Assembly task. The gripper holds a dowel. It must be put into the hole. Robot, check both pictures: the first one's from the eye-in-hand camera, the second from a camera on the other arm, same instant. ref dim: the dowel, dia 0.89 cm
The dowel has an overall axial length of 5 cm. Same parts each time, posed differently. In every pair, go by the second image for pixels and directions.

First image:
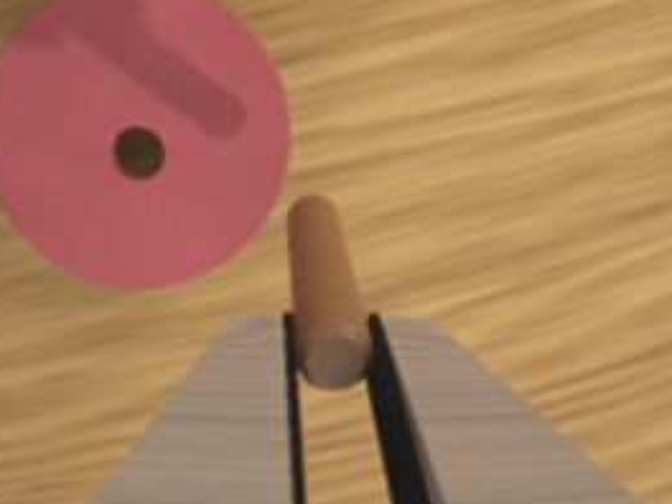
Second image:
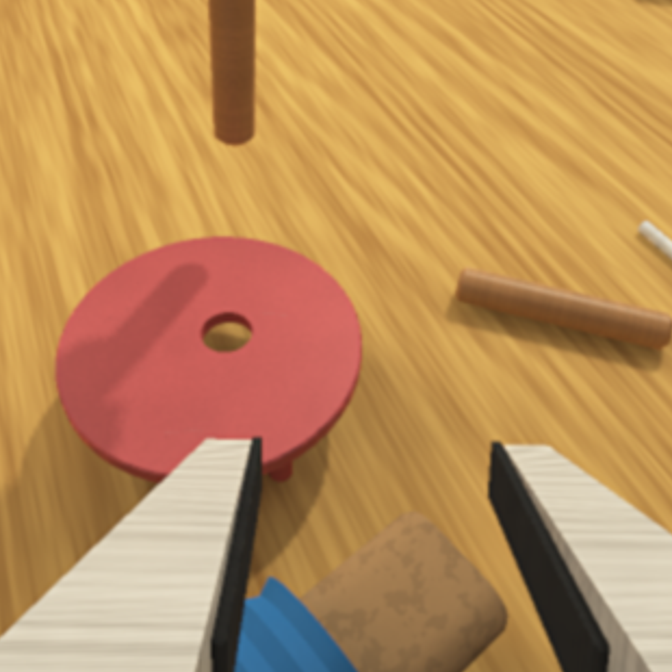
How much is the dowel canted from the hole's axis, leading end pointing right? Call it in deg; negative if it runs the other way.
-4
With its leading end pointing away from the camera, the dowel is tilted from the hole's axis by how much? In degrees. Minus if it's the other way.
-2
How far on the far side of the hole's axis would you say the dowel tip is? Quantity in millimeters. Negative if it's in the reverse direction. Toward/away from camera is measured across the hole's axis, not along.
33.2
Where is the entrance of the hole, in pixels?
(226, 331)

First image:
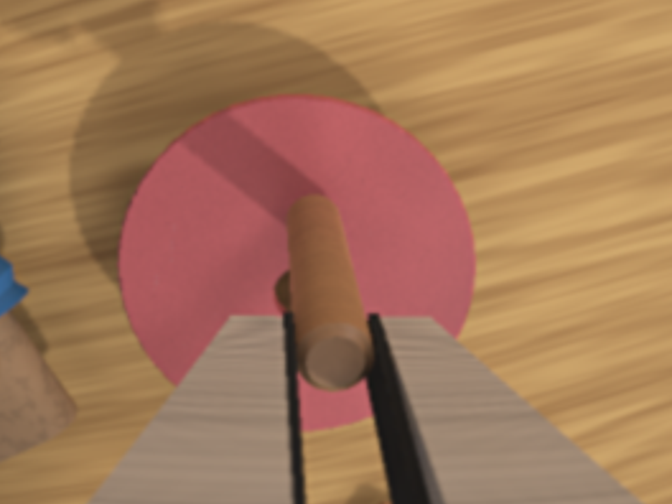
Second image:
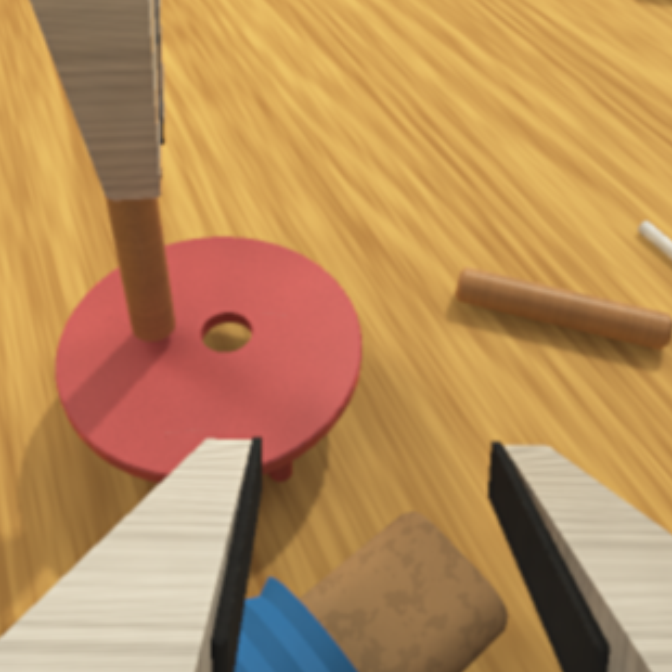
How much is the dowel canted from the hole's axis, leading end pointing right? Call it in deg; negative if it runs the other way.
-2
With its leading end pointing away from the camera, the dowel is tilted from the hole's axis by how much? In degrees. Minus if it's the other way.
-3
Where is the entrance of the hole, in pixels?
(226, 331)
